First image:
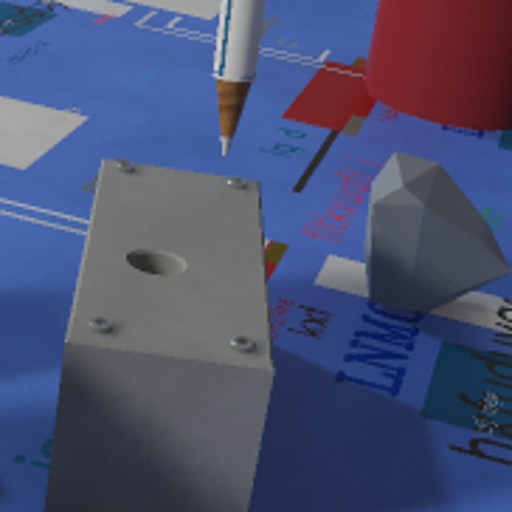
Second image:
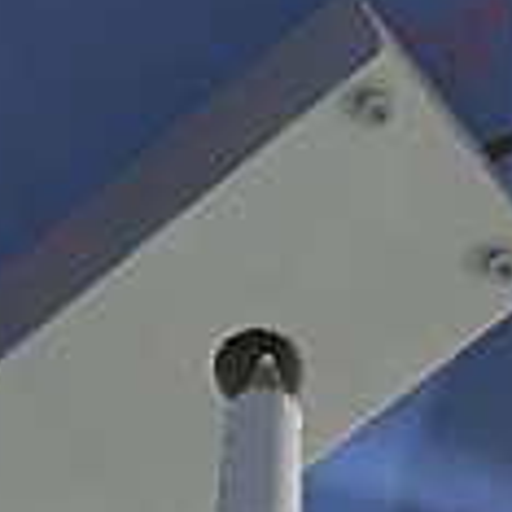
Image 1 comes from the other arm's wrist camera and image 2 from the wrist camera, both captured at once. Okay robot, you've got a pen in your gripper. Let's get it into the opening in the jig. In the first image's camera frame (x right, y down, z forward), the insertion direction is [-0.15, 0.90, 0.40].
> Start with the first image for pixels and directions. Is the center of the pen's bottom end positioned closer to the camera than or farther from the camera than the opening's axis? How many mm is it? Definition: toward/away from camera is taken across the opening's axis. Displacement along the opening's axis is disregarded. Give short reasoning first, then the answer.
The first image: leading end at [225, 155], opening at [156, 261]
The second image: leading end at [267, 356], opening at [255, 370]
Let g be the gap along the axis, d the offset away from the first image's camera, and s the offset to the right in the first image
s ≈ 9.4 mm
In the first image it looks 20.7 mm out along the axis: 0.91 g + 0.41 d - 0.01 s = 20.7
In the second image it looks 1.4 mm across the axis (right is positive): -0.89 d - 0.46 s = 1.4
Solving: g = 25.7 mm, d = -6.4 mm
Answer: Closer, 6.4 mm
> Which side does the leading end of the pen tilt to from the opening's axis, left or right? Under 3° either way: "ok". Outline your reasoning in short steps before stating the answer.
Leading end at [225, 155]
20 mm back along its center line: [238, 44]
If it were straight, that would be at [242, 47]
The difference has a component of 4.5 px left
At about 5.7 px/mm, that's 4.5 / 5.7 = 0.8 mm
Its back end leans asin(0.8 / 20) = 2° that way, so its leading end points right
Answer: ok
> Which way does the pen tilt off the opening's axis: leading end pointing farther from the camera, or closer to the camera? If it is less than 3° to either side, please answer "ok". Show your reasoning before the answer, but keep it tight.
If it were straight, the pen would be seen about 70° from end-on
It's seen about 78° from end-on
Its back end leans 78 - 70 = 8° farther from the camera, so its leading end points closer to the camera
Answer: Closer
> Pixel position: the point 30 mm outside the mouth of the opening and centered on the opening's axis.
[179, 112]
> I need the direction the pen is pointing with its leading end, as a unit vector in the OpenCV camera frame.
[-0.12, 0.96, 0.27]
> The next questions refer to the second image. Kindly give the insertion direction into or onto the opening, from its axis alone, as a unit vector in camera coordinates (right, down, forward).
[-0.04, -0.39, 0.92]
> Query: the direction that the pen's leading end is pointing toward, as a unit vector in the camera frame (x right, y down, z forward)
[0.05, -0.50, 0.87]
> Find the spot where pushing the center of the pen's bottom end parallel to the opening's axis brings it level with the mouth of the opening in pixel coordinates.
[253, 280]
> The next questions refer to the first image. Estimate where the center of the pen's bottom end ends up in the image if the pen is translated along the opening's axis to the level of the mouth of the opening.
[203, 283]
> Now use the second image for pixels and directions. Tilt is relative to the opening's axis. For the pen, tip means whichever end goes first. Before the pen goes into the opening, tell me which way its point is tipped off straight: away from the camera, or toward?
Toward
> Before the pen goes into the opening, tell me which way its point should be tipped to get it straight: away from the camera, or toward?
Away
